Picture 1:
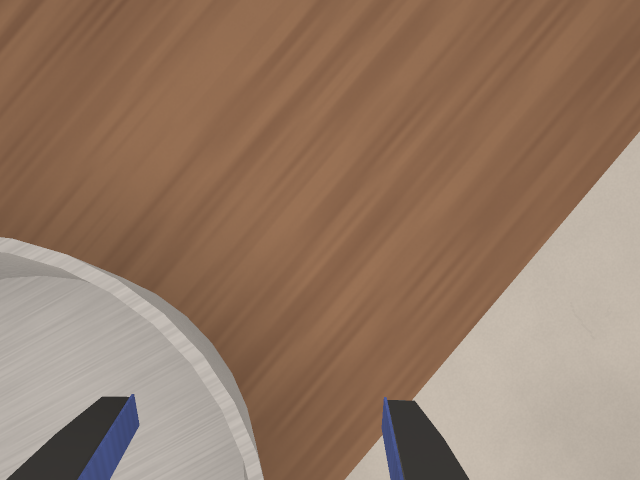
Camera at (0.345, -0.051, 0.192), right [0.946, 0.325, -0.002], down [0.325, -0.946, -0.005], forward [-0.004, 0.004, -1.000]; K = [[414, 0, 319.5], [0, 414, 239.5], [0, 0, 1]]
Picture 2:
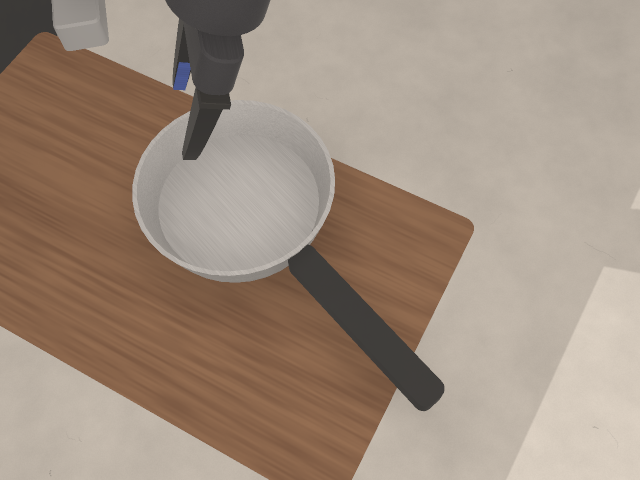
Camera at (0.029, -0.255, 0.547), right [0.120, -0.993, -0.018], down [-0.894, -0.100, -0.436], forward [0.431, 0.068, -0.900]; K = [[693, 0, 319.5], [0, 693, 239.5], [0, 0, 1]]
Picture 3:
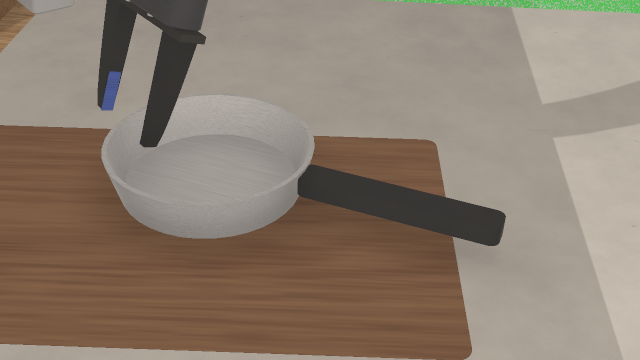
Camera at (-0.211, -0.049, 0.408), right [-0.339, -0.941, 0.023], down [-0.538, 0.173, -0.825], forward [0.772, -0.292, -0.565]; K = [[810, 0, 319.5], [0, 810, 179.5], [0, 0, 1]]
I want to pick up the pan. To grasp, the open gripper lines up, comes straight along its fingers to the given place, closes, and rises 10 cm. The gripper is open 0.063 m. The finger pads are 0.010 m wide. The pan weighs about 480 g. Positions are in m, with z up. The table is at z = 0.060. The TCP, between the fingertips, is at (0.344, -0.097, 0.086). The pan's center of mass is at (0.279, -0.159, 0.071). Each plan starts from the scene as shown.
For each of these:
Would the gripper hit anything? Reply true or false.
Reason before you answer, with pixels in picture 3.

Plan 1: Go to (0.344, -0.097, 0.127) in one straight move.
Path of the gripper's tip: (125, 126) to (119, 79)
Height above the table: 0.026 m to 0.067 m
Nothing is in the way.
Answer: false

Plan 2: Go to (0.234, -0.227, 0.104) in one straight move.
Path of the gripper's tip: (125, 126) to (333, 152)
Height above the table: 0.026 m to 0.044 m
After 0.033 m, a finger hits the pan at (144, 106).
Answer: true

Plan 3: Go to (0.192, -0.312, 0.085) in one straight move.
Path of the gripper's tip: (125, 126) to (466, 186)
Height above the table: 0.026 m to 0.025 m
After 0.034 m, a finger hits the pan at (144, 106).
Answer: true
